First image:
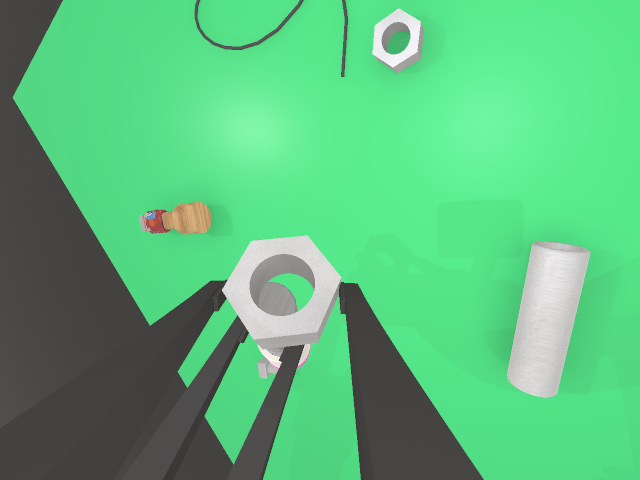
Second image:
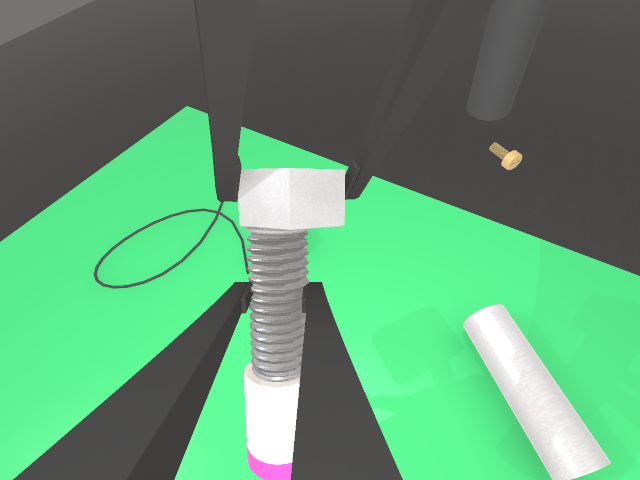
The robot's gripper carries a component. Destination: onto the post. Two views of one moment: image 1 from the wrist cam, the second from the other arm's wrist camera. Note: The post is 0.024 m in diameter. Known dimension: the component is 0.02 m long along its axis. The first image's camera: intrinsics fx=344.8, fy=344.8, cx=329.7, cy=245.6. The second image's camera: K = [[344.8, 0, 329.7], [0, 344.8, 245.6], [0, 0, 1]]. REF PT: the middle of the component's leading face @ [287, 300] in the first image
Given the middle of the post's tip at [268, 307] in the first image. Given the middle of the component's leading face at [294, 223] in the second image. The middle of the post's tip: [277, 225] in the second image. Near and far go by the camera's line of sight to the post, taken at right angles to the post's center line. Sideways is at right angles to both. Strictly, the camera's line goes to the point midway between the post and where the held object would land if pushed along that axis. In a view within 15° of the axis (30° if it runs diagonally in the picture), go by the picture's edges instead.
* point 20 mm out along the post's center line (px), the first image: [260, 292]
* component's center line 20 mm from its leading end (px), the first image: [282, 284]
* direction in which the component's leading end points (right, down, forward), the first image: [-0.02, 0.44, 0.90]
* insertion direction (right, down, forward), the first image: [-0.02, 0.44, 0.90]
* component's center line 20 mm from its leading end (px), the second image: [293, 171]
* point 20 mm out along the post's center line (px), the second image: [276, 171]
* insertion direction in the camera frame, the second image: [0.00, 0.98, 0.18]
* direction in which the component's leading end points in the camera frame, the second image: [0.00, 0.98, 0.18]
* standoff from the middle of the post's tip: 0.2 mm
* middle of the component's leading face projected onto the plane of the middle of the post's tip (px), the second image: [294, 223]
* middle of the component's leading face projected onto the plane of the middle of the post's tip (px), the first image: [287, 300]
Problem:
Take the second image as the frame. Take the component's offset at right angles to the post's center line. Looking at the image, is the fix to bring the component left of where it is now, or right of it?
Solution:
The fix is to bring it left.
